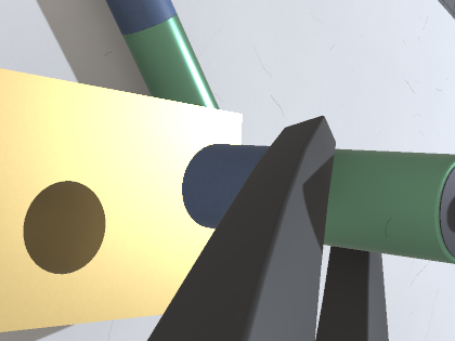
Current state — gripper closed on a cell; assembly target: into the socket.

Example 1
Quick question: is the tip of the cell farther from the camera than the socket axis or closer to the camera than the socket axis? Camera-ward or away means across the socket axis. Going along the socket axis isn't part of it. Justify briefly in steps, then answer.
Tip at (214, 185), socket at (66, 227)
Gap along the axis ≈ 28.8 mm
Pushed straight in, it lands at (105, 189)
Its miss has a component of 38.0 px farther from the camera
Scale that way ≈ 4.72 px/mm
Offset = 38.0 / 4.72 = 8.1 mm
Final answer: Farther

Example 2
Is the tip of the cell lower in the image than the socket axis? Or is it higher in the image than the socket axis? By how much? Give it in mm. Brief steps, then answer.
Tip at (214, 185), socket at (66, 227)
Gap along the axis ≈ 28.8 mm
Pushed straight in, it lands at (105, 189)
Its miss has a component of 36.4 px up in the image
Scale that way ≈ 5.46 px/mm
Offset = 36.4 / 5.46 = 6.7 mm
Final answer: Higher, 6.7 mm

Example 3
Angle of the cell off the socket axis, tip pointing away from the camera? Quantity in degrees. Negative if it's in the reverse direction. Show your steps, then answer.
Tip at (214, 185)
30 mm back along its center line: (350, 198)
If it were straight, that would be at (359, 179)
The difference has a component of 8.7 px closer to the camera
At about 3.91 px/mm, that's 8.7 / 3.91 = 2.2 mm
Its rear end leans asin(2.2 / 30) = 4° that way, so its tip points farther from the camera
Final answer: 4

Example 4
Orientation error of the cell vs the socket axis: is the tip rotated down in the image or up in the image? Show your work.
Tip at (214, 185)
30 mm back along its center line: (350, 198)
If it were straight, that would be at (359, 179)
The difference has a component of 18.5 px down in the image
At about 6.81 px/mm, that's 18.5 / 6.81 = 2.7 mm
Its rear end leans asin(2.7 / 30) = 5° that way, so its tip points up in the image
Final answer: Up

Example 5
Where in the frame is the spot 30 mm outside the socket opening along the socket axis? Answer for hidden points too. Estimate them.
(182, 227)

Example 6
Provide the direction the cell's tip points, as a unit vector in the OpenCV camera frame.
[-0.80, 0.01, 0.60]
